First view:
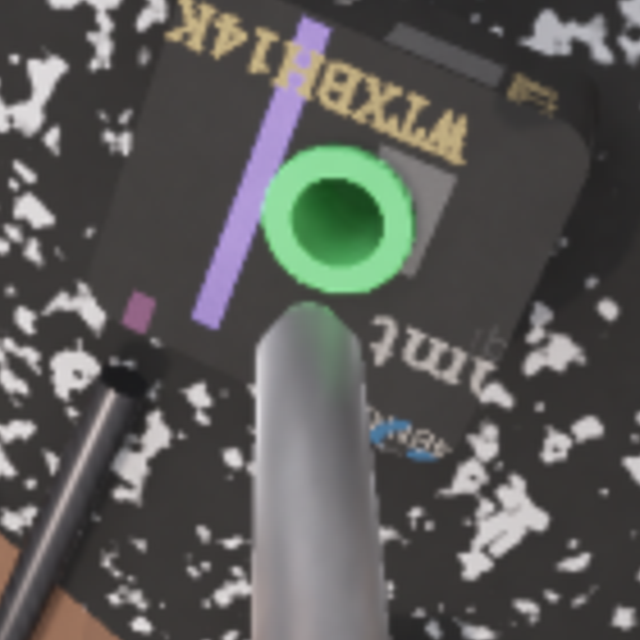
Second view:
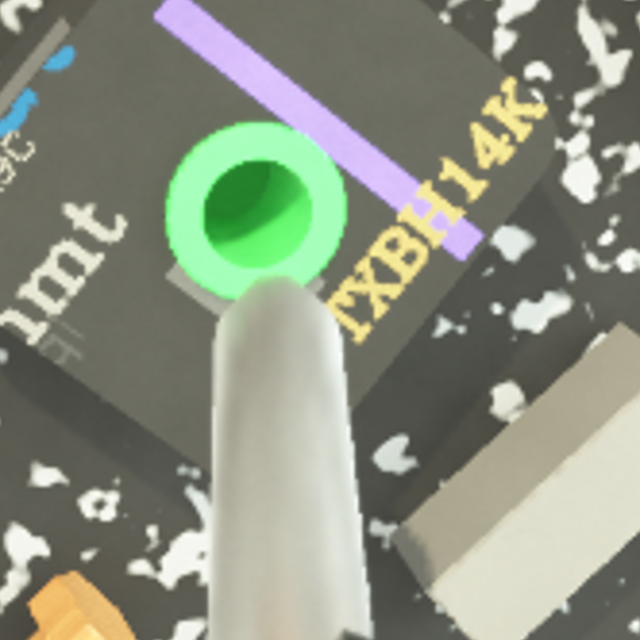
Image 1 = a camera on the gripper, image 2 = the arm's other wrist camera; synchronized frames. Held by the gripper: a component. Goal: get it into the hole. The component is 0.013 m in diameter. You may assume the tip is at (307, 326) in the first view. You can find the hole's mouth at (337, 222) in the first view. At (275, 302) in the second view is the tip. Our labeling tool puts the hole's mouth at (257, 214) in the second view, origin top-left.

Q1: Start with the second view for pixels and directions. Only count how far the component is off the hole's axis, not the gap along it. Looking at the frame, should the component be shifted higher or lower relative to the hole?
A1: Higher
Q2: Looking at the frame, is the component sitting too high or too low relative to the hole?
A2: Too low
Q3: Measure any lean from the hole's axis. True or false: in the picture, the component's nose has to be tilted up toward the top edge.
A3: False
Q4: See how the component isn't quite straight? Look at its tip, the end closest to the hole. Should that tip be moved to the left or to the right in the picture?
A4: Left
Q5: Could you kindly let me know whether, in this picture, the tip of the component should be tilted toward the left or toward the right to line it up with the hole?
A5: The tip should be tilted toward the left.
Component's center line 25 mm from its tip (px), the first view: (312, 439)
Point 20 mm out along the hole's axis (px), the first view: (302, 273)
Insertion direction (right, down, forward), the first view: [0.29, -0.26, 0.92]
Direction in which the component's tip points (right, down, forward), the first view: [0.01, -0.37, 0.93]
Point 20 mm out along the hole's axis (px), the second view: (294, 258)
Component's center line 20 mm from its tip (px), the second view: (280, 409)
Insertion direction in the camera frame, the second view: [-0.19, -0.15, 0.97]
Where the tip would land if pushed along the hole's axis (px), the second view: (225, 231)
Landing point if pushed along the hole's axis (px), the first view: (358, 245)
